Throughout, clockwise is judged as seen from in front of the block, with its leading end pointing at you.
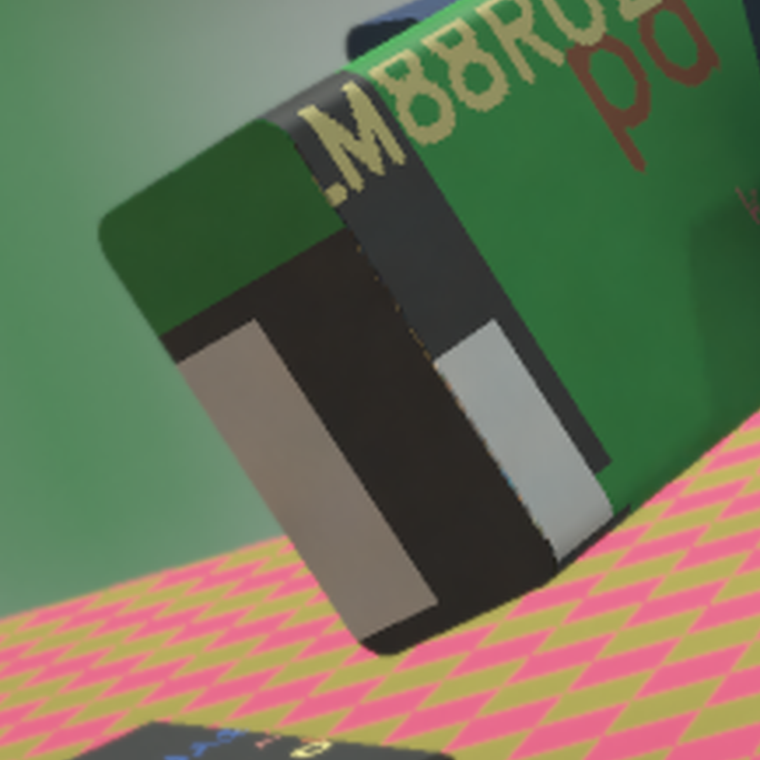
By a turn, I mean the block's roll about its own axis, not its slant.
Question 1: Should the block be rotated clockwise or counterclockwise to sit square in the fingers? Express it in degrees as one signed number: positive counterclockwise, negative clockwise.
-18

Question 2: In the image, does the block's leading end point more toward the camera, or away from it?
Toward
